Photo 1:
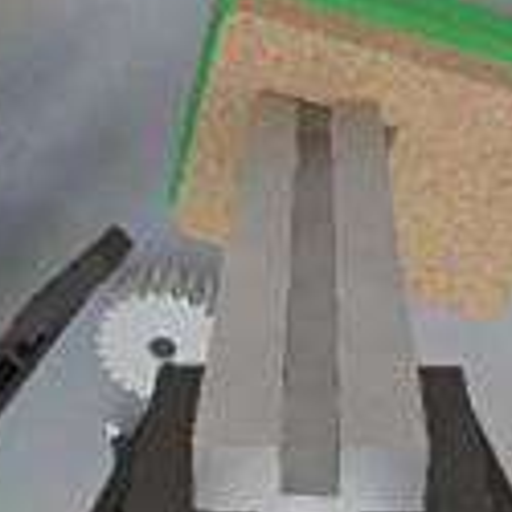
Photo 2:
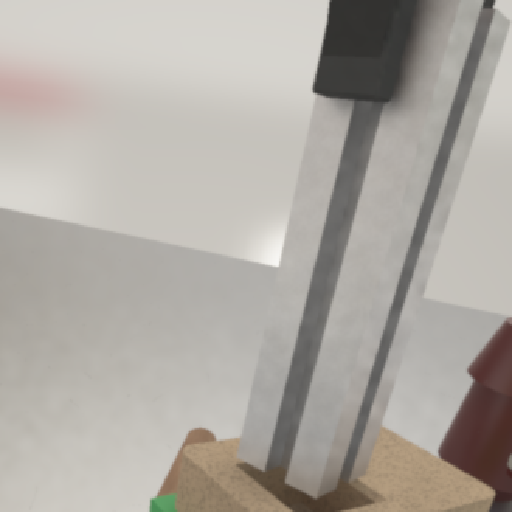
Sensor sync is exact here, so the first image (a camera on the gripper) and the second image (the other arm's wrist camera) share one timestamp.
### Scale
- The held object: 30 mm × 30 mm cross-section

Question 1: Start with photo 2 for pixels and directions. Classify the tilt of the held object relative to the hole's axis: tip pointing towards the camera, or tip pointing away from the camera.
Towards
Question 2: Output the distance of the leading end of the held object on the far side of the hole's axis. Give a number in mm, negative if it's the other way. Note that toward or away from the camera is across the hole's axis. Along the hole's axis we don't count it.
+3
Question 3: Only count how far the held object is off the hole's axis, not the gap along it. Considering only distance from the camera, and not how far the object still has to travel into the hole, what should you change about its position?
Move it closer to the camera
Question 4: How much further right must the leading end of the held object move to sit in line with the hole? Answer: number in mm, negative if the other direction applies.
+4
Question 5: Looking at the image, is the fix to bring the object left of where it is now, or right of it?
The fix is to bring it right.
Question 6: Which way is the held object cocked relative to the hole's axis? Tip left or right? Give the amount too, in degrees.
Left, 1.1°
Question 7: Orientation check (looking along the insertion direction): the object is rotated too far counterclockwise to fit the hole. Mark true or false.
True
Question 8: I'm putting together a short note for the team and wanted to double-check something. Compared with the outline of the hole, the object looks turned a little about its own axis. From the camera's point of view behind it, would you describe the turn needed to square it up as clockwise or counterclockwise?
Clockwise
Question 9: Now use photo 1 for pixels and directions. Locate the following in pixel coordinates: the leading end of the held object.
(313, 157)
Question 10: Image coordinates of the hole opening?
(309, 169)
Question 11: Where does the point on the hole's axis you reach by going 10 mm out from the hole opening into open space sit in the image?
(307, 187)
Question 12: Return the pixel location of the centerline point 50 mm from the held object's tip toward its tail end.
(312, 261)
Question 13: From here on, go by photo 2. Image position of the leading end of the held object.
(301, 466)
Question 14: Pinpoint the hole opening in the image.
(310, 481)
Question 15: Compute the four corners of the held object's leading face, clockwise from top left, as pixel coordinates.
(236, 457), (289, 439), (365, 474), (316, 498)
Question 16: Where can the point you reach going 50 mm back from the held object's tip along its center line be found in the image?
(343, 310)
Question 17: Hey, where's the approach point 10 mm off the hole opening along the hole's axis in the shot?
(317, 453)
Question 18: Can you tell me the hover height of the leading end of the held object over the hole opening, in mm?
3 mm
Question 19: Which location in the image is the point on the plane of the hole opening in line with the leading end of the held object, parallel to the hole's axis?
(299, 474)
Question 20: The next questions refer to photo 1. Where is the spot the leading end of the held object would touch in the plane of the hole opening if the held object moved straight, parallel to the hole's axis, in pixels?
(314, 151)
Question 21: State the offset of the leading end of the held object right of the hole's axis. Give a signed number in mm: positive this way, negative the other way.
+1
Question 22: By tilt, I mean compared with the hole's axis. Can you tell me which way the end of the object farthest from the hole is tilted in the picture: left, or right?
Right
